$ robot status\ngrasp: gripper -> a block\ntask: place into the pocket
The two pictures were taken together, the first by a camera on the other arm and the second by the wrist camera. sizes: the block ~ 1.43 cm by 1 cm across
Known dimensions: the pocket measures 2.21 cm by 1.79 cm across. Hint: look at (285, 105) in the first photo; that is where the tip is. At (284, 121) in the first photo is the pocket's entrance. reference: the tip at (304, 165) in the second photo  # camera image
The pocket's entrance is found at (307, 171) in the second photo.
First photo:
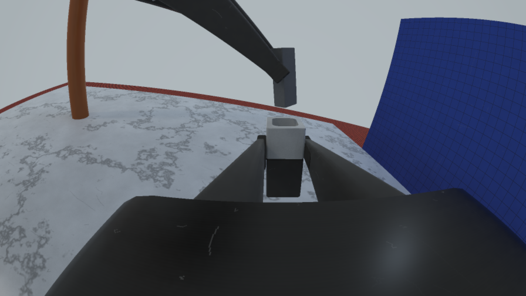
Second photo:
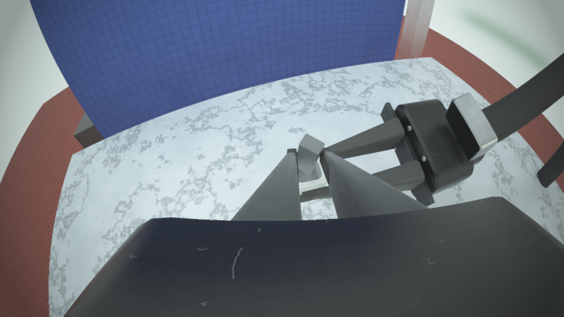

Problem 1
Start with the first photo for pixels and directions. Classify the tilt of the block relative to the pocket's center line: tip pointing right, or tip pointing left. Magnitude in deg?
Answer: right, 3.7°
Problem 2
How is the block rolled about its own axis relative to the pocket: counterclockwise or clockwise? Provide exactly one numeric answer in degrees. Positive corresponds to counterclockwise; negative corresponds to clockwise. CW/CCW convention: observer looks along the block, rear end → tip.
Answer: -42.4
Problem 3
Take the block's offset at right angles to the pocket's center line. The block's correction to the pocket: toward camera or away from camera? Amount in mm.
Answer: Toward camera, 3 mm.
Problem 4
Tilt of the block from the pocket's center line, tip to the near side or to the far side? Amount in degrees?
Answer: far side, 3.8°
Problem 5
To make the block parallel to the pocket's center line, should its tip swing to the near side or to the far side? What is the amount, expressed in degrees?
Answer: near side, 3.8°
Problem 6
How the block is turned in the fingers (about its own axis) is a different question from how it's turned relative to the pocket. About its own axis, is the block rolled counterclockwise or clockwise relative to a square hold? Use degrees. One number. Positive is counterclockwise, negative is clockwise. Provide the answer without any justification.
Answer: -31.6
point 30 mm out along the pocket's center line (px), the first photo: (285, 79)
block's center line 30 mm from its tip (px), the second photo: (309, 150)
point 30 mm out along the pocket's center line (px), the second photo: (310, 155)
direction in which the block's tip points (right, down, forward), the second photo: [-0.03, 0.39, 0.92]
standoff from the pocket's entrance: 11 mm
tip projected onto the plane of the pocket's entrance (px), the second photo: (303, 171)
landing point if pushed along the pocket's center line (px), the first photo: (285, 120)
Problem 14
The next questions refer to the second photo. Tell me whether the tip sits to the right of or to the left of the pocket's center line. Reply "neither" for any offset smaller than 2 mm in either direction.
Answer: left
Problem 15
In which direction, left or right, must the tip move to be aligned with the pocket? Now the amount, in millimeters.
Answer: right, 3 mm
